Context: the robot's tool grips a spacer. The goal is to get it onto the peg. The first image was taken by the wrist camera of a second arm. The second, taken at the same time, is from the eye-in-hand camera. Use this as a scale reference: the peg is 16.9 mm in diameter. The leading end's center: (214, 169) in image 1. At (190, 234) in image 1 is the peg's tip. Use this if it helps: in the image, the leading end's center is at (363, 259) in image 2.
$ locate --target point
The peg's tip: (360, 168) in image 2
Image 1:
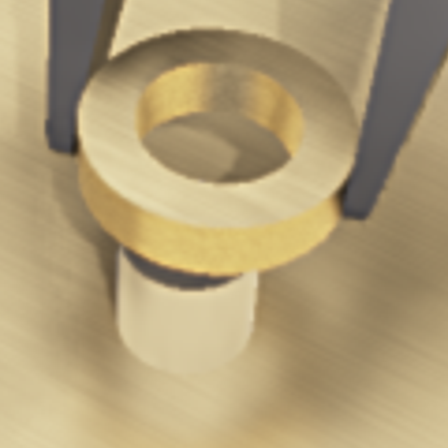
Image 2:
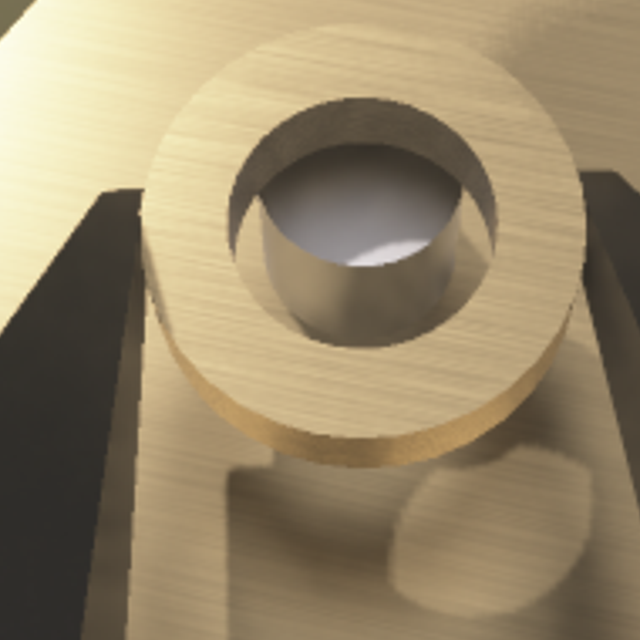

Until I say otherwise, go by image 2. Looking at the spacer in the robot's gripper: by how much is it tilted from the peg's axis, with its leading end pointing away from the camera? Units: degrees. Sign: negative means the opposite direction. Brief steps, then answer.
If it were straight, the spacer would be seen about 23° from end-on
It's seen about 21° from end-on
Its top leans 23 - 21 = 2° toward the camera, so its leading end points away from the camera
Answer: +2

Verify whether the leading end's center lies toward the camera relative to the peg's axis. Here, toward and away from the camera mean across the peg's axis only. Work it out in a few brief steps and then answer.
Image 2: leading end at (363, 259), peg at (360, 168)
Image 1: leading end at (214, 169), peg at (190, 234)
Let g be the gap along the axis, d the offset away from image 2's camera, and s the offset to the right in image 2
s ≈ 0.3 mm
In image 2 it looks -7.0 mm out along the axis: 0.43 g + 0.9 d = -7.0
In image 1 it looks 7.9 mm out along the axis: 0.64 g - 0.73 d + 0.23 s = 7.9
Solving: g = 2.2 mm, d = -8.8 mm
Answer: Yes
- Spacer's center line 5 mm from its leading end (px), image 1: (217, 140)
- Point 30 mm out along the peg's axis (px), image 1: (202, 46)
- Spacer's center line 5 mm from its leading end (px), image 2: (362, 235)
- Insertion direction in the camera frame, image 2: [0.02, 0.49, 0.87]
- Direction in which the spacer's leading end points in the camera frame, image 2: [0.04, 0.47, 0.88]
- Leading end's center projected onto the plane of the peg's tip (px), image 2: (362, 270)
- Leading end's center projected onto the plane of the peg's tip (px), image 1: (213, 181)
